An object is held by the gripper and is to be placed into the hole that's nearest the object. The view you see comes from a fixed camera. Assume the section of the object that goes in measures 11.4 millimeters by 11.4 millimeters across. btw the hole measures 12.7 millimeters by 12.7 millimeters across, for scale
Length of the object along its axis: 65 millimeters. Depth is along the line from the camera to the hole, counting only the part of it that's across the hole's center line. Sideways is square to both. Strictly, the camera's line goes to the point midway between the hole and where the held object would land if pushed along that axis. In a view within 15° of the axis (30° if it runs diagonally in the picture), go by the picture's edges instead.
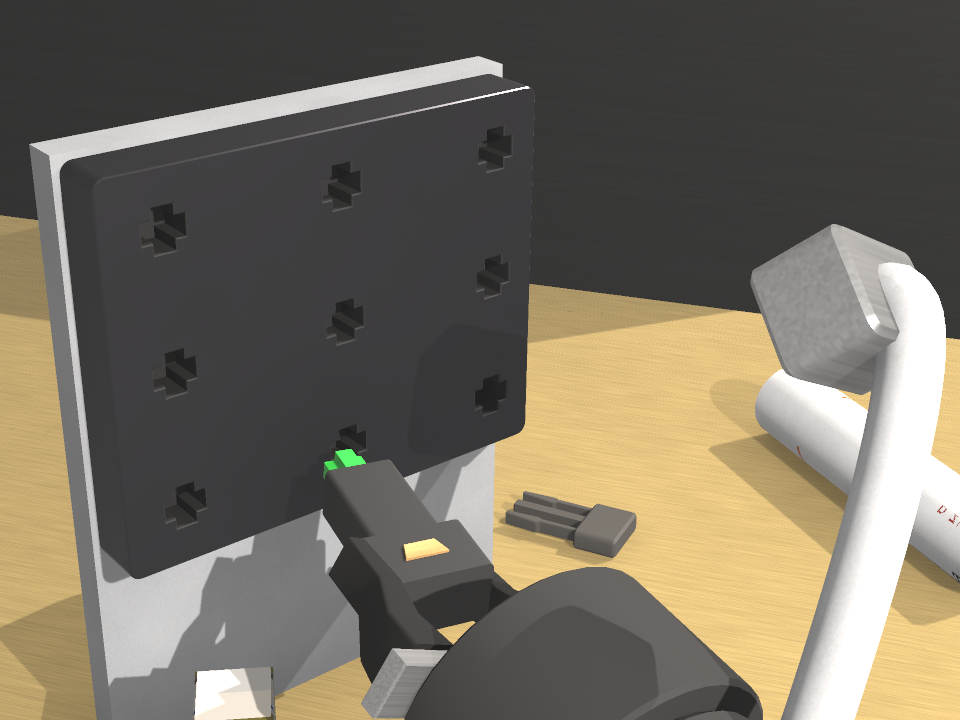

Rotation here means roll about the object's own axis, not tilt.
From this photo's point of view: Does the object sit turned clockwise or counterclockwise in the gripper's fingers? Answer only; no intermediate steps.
counterclockwise
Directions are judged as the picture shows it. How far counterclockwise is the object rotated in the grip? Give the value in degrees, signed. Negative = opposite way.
26
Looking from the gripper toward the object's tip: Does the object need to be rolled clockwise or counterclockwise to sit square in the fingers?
clockwise
